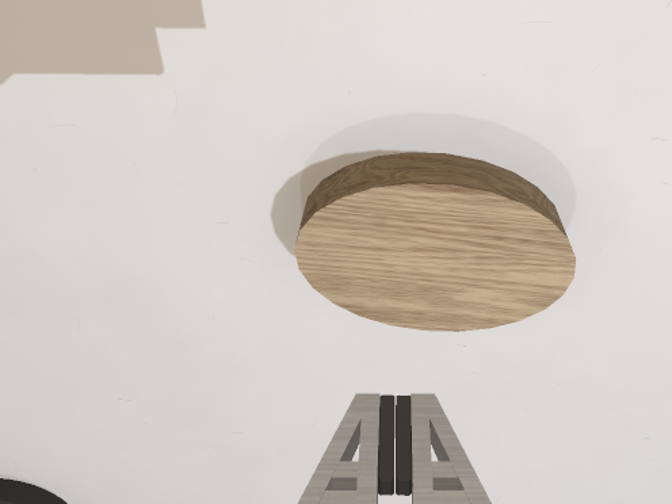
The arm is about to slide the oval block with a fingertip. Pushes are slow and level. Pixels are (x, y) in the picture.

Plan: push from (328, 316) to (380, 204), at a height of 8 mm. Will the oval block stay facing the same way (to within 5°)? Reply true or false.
false
